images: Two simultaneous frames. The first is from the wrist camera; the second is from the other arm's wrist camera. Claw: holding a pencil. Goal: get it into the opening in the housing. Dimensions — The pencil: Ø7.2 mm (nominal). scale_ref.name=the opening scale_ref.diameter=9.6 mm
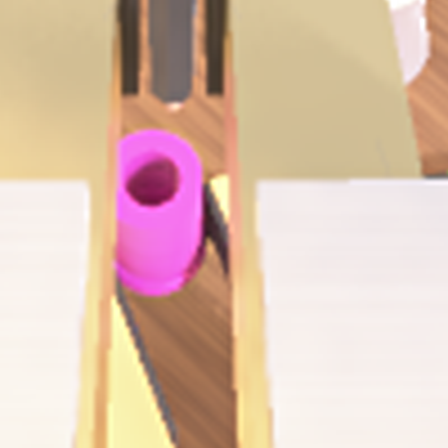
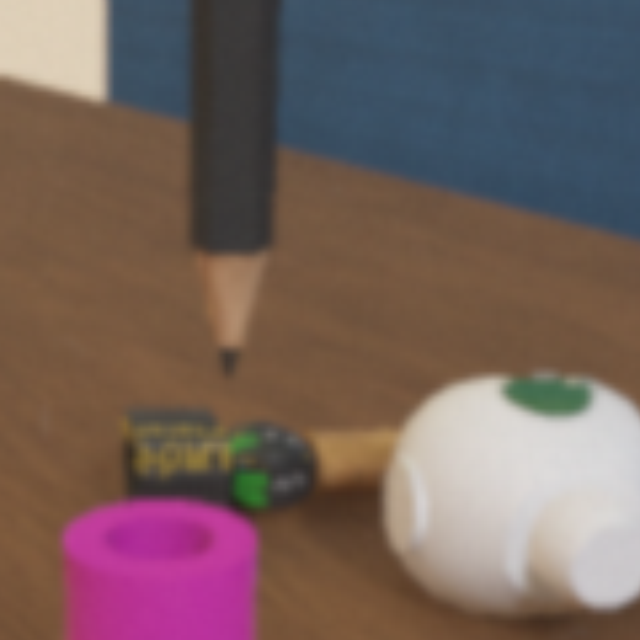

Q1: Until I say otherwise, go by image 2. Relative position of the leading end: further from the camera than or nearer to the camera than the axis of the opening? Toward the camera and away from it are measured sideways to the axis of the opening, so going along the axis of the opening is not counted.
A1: further

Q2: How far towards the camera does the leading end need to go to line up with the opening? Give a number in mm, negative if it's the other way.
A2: 6
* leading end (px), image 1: [172, 109]
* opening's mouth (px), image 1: [151, 179]
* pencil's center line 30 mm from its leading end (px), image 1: [172, 39]
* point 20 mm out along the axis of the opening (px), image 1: [150, 140]
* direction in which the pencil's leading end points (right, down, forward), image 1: [0.00, 0.47, 0.88]
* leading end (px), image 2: [228, 375]
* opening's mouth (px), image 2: [160, 538]
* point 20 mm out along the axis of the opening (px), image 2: [160, 310]
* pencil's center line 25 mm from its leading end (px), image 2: [234, 68]
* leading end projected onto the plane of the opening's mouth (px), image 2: [226, 511]
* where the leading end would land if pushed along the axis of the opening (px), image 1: [172, 134]
